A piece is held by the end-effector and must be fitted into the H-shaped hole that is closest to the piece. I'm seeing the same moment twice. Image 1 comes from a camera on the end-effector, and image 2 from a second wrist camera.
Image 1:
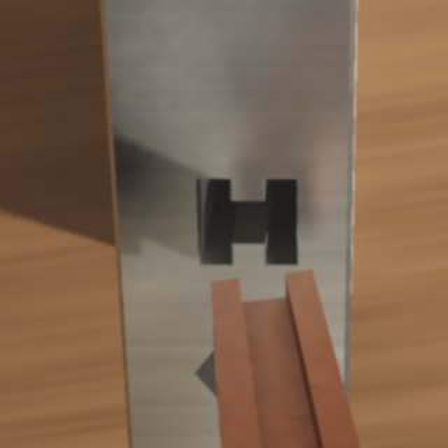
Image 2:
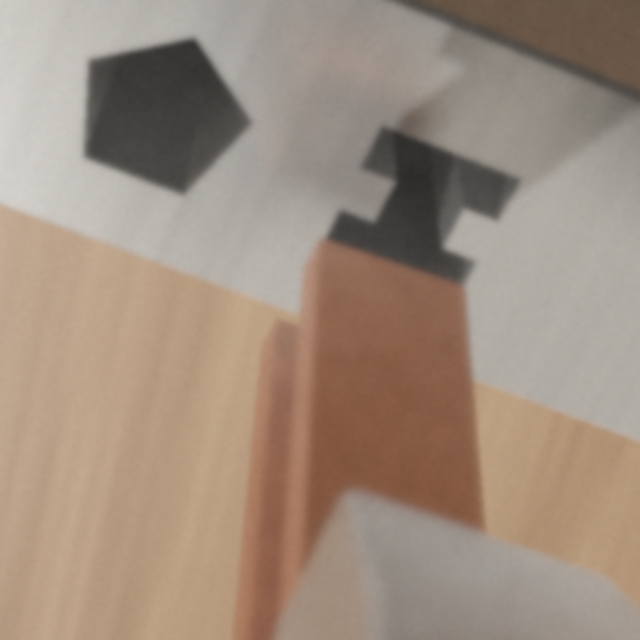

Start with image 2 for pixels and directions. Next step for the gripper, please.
Swing the piece's tail end 2 degrees right and 10 degrees toward the camera, pivoting on its tip. Move the piece 4.0 mm right. Then push it straight in.
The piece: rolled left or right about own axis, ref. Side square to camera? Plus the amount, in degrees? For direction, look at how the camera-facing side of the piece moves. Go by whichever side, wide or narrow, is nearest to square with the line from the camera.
right, 22 degrees
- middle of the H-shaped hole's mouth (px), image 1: (247,223)
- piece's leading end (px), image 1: (263,317)
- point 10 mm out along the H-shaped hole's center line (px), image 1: (238,287)
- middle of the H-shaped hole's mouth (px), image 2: (419,215)
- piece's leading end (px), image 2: (362,314)
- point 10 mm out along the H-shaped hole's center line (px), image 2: (429,307)
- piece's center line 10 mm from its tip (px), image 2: (360,458)
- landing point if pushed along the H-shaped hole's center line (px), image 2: (359,223)
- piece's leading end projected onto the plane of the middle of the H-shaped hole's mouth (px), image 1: (269,252)
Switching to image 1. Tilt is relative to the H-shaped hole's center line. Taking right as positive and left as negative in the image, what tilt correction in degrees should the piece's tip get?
9°
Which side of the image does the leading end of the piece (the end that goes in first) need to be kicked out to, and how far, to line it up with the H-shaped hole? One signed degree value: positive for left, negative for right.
-9°
